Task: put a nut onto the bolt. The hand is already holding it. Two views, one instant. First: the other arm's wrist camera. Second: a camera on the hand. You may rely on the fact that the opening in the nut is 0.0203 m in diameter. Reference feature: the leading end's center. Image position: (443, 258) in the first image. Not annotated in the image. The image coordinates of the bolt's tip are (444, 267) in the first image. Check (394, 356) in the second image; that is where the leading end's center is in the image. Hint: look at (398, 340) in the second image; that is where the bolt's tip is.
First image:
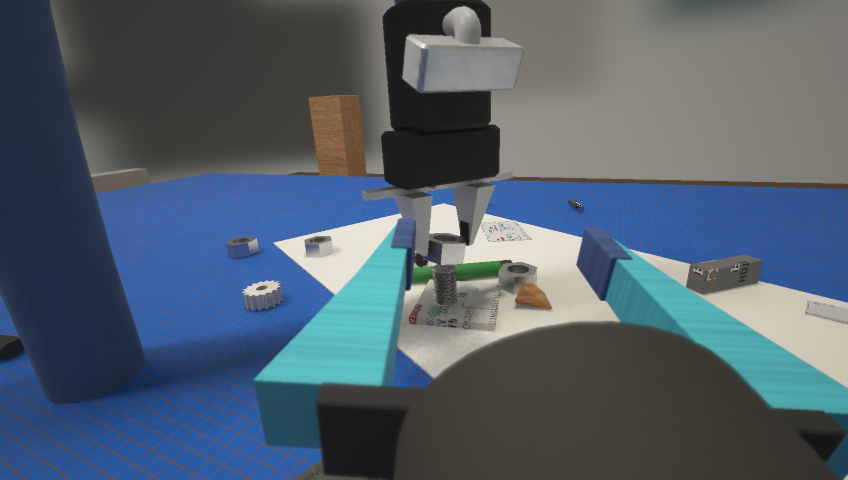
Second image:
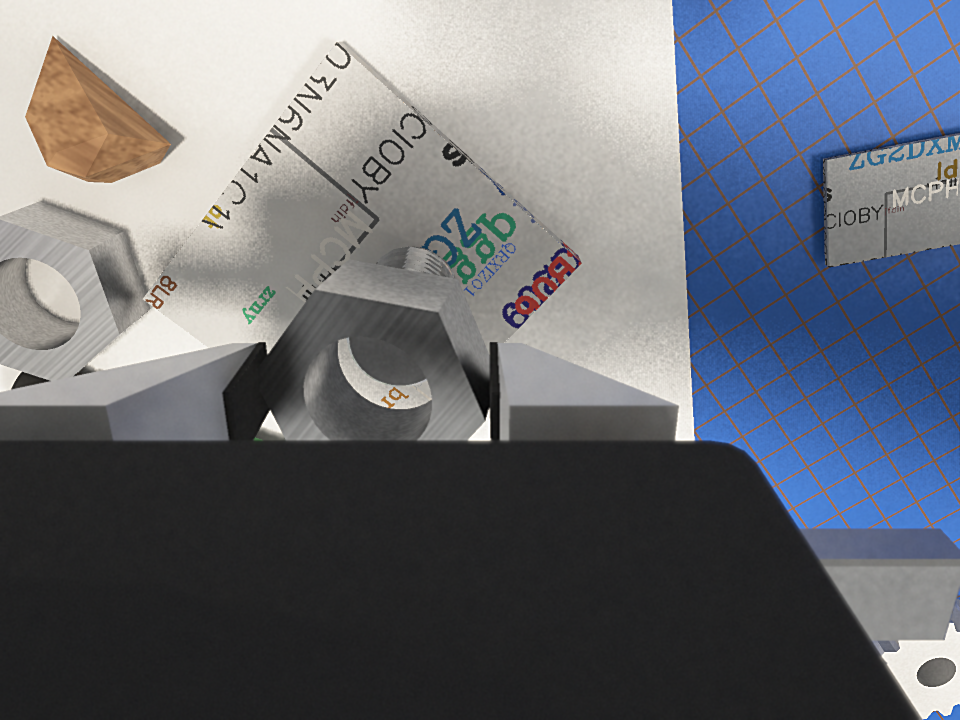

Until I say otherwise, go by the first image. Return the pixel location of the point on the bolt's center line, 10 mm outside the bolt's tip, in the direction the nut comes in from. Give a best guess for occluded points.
(443, 255)
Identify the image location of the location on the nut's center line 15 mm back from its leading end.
(445, 240)
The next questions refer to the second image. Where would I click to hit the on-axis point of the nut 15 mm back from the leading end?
(370, 392)
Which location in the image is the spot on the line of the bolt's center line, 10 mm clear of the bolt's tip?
(392, 361)
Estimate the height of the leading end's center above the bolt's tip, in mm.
7.9 mm
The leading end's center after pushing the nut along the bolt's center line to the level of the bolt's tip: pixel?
(398, 340)
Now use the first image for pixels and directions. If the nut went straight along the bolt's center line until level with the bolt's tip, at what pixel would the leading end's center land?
(444, 267)
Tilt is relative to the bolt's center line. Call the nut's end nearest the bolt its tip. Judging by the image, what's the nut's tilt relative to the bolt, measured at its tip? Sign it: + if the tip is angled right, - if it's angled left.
-7°
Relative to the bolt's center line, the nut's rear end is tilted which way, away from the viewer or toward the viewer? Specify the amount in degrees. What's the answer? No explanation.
Away, 4°
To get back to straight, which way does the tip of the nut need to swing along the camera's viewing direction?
Away from the camera
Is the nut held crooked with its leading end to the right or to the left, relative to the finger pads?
Left
